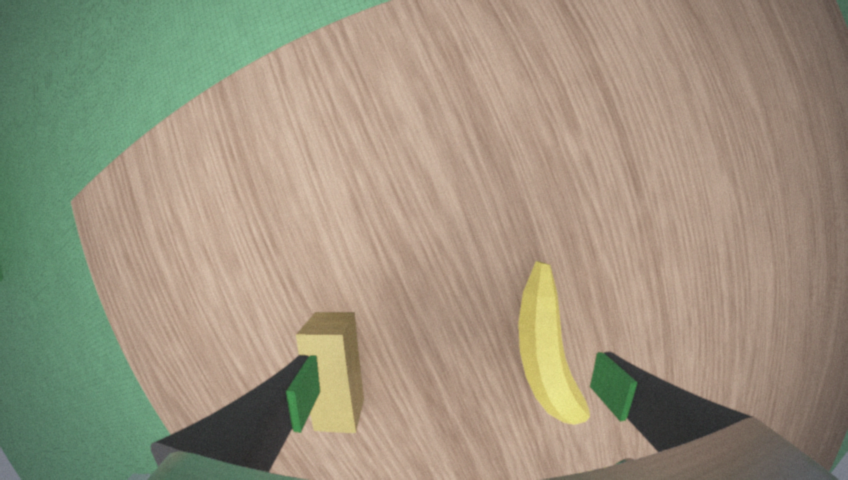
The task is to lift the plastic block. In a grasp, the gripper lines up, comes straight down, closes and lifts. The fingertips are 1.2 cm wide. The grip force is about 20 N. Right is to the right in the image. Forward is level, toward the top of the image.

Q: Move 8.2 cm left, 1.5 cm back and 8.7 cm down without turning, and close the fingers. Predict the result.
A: It slips out as the fingers close.

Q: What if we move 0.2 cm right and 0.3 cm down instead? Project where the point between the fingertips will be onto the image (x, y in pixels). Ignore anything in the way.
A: (466, 373)

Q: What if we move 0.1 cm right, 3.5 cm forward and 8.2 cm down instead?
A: (445, 227)

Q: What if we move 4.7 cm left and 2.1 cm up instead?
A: (273, 416)

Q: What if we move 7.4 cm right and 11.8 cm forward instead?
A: (671, 8)
